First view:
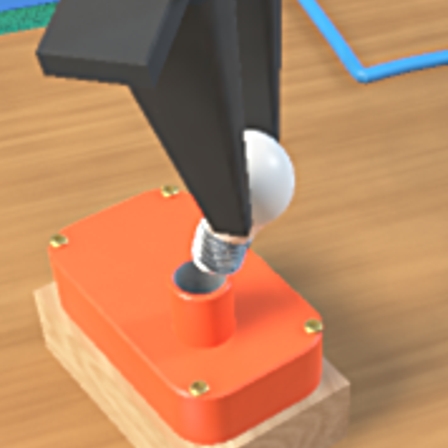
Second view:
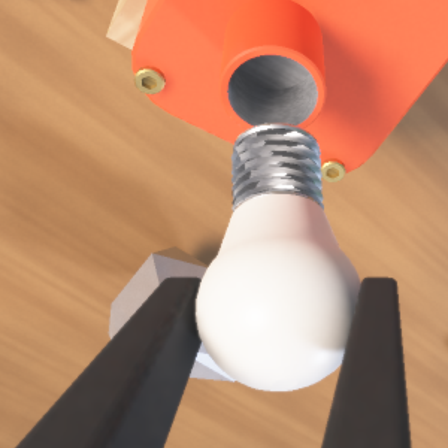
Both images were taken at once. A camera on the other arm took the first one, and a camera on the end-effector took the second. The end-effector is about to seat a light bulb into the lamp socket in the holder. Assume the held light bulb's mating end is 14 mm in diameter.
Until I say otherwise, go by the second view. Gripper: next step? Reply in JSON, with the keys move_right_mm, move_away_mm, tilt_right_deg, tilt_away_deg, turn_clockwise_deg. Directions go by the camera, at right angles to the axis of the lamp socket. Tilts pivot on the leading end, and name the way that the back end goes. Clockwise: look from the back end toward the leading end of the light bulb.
{"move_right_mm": -0.7, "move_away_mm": -5.1, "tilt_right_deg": -2, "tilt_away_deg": -18, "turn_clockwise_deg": 0}
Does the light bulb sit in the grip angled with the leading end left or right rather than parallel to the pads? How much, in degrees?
left, 10°
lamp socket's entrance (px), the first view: (199, 276)
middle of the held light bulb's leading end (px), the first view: (216, 257)
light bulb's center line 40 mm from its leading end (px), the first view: (259, 147)
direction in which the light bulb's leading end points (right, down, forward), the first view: [-0.37, 0.51, 0.78]
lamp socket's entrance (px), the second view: (273, 93)
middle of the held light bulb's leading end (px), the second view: (276, 147)
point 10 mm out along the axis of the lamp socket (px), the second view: (272, 126)
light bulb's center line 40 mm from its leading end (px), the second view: (285, 380)
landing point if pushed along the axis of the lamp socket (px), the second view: (276, 120)
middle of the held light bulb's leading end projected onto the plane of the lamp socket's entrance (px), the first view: (218, 280)
